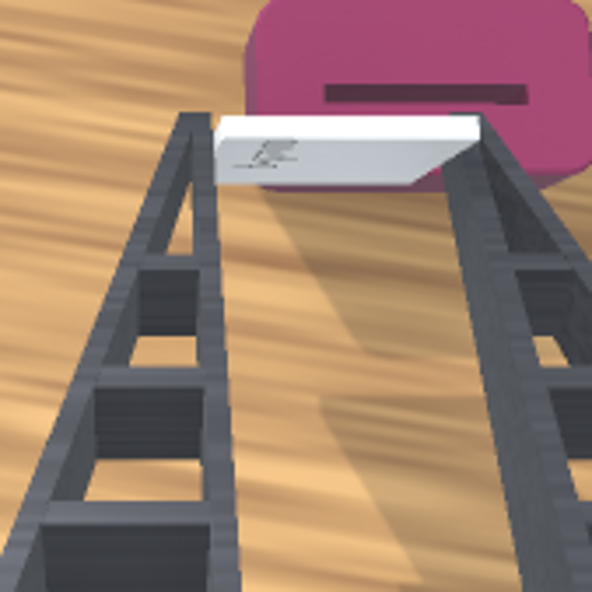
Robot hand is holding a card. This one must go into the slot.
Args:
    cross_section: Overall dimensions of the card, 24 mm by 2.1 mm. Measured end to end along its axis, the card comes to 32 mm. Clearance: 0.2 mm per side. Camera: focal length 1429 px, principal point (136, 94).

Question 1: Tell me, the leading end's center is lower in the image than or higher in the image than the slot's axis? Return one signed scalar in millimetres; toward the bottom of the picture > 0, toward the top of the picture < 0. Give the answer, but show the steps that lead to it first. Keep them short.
Leading end at (304, 175), slot at (426, 93)
Gap along the axis ≈ 3.0 mm
Pushed straight in, it lands at (300, 179)
Its miss has a component of 85.7 px toward the bottom of the picture
Scale that way ≈ 8.36 px/mm
Offset = 85.7 / 8.36 = 10.3 mm
Answer: +10.3
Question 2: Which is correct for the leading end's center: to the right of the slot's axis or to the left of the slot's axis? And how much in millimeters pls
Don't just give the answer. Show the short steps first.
Leading end at (304, 175), slot at (426, 93)
Gap along the axis ≈ 3.0 mm
Pushed straight in, it lands at (300, 179)
Its miss has a component of 128.6 px left
Scale that way ≈ 8.45 px/mm
Offset = 128.6 / 8.45 = 15.2 mm
Answer: Left, 15.2 mm
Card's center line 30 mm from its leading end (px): (347, 131)
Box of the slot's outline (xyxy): [324, 83, 528, 104]
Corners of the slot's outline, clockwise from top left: (324, 83), (527, 84), (528, 104), (324, 103)
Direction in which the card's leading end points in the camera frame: [-0.02, 0.19, 0.98]
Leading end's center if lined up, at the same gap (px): (432, 88)
